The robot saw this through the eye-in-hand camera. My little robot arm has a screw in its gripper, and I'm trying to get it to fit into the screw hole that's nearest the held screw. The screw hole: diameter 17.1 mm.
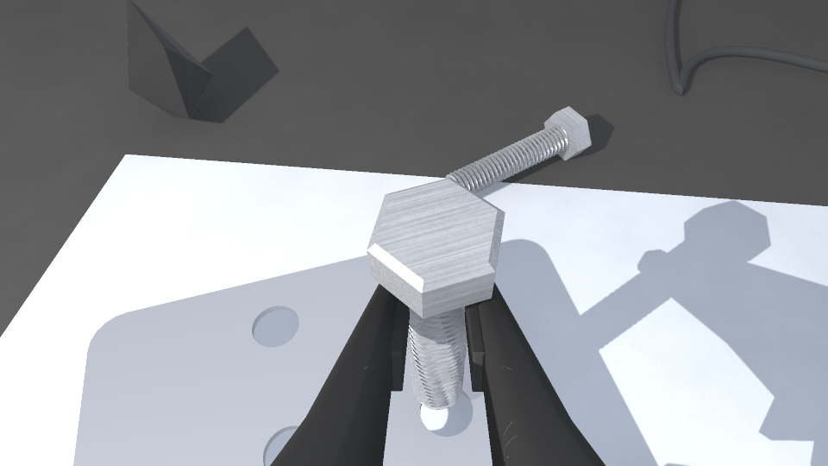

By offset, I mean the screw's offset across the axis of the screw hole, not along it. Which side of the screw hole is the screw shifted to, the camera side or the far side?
The far side, 4.1 mm.

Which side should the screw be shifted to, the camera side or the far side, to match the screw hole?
The camera side, 4.1 mm.

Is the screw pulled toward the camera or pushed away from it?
pushed

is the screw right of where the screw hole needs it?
no

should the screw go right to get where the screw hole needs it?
yes

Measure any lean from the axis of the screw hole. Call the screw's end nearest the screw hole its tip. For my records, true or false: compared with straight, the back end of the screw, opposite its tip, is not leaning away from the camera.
True
